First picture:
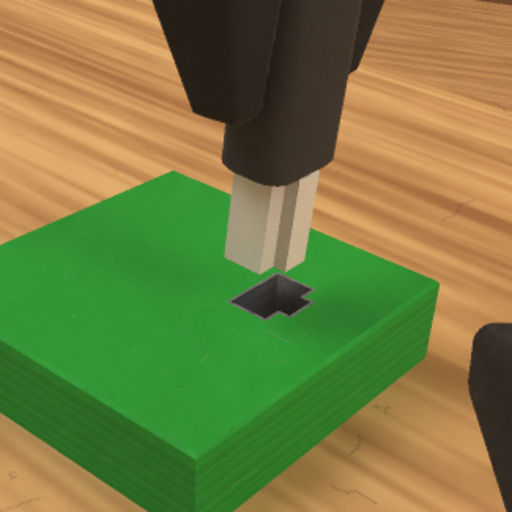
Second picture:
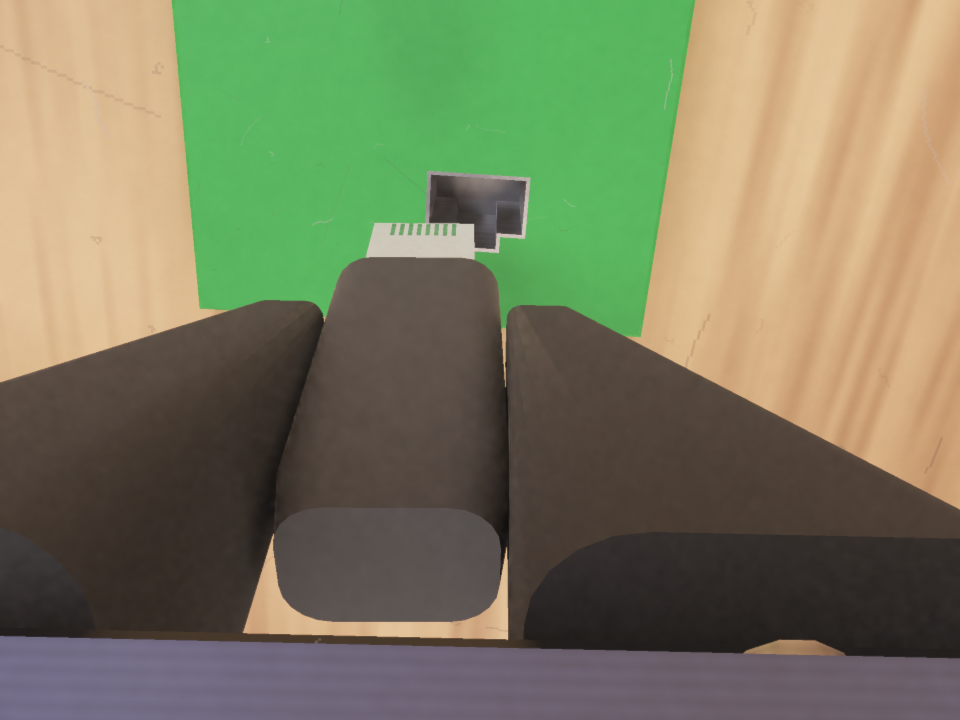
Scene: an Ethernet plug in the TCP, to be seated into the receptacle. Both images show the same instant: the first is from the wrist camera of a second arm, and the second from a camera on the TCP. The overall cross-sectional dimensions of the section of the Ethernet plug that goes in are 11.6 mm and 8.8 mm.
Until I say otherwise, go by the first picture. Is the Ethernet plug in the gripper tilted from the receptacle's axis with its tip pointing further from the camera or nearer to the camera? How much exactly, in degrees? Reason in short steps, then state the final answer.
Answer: Tip at (264, 253)
30 mm back along its center line: (293, 56)
If it were straight, that would be at (278, 54)
The difference has a component of 0.7 px nearer to the camera
At about 2.48 px/mm, that's 0.7 / 2.48 = 0.3 mm
Its rear end leans asin(0.3 / 30) = 1° that way, so its tip points further from the camera
=> Further, 1°

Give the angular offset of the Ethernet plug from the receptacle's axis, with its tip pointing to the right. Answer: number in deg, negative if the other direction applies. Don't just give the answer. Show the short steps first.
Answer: Tip at (264, 253)
30 mm back along its center line: (293, 56)
If it were straight, that would be at (278, 54)
The difference has a component of 15.2 px to the right
At about 7.6 px/mm, that's 15.2 / 7.6 = 2.0 mm
Its rear end leans asin(2.0 / 30) = 4° that way, so its tip points to the left
=> -4

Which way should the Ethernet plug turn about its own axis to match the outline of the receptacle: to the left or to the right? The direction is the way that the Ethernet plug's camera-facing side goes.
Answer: Left

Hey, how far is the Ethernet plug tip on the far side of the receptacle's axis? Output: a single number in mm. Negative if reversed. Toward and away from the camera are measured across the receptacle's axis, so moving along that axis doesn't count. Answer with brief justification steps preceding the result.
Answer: The first picture: tip at (264, 253), receptacle at (271, 295)
The second picture: tip at (425, 248), receptacle at (476, 205)
Let g be the gap along the axis, d the offset away from the first picture's camera, and s the offset to the right in the first picture
s ≈ -1.5 mm
In the first picture it looks 6.2 mm out along the axis: 0.85 g + 0.53 d = 6.2
In the second picture it looks -5.8 mm across the axis (right is positive): 0.79 d + 0.61 s = -5.8
Solving: g = 11.1 mm, d = -6.2 mm
=> -6.2

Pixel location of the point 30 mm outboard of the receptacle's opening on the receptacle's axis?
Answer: (284, 118)

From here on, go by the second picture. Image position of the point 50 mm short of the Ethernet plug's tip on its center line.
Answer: (392, 532)

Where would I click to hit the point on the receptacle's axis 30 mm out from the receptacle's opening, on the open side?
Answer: (470, 293)

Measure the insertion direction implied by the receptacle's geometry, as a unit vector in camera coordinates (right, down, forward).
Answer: [0.02, -0.45, 0.89]

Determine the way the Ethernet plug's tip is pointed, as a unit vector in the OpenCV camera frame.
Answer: [-0.01, -0.50, 0.86]

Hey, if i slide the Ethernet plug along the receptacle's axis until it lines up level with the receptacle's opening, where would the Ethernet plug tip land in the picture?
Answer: (431, 220)

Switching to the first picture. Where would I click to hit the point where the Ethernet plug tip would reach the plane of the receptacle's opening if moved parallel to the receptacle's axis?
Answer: (260, 315)

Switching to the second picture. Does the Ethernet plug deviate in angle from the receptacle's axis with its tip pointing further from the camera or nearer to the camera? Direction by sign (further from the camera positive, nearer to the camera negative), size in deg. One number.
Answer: -3

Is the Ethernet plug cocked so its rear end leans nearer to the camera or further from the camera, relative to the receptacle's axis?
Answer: Further

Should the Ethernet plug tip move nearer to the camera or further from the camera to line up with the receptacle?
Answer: Nearer
